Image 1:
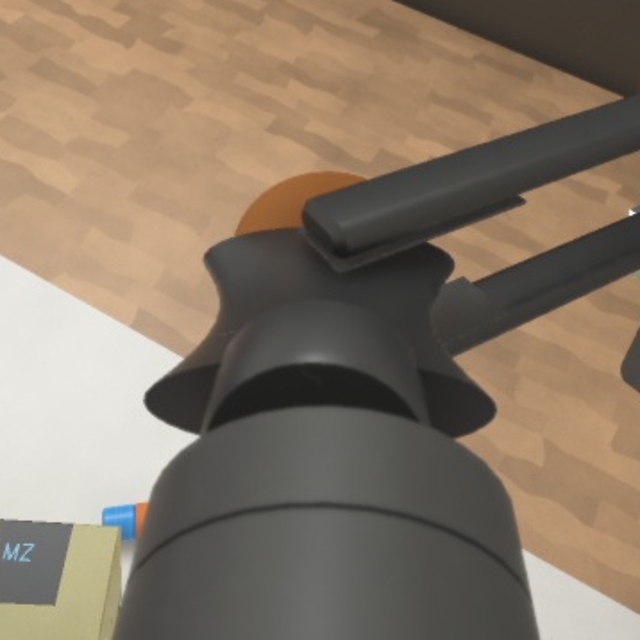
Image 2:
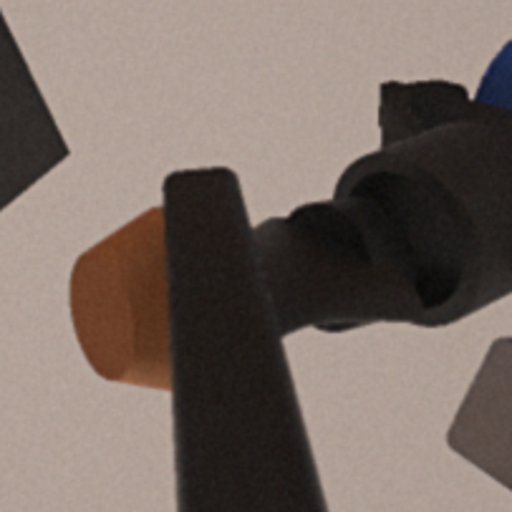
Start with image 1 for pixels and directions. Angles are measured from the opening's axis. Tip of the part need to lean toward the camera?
No

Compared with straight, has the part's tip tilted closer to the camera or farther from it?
Closer to the camera.

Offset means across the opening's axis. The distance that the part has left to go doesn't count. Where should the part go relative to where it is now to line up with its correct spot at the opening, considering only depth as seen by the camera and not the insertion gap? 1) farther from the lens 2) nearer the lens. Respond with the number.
1

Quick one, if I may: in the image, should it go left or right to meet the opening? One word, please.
right

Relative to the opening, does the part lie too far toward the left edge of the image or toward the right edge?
It lies too far toward the left edge.
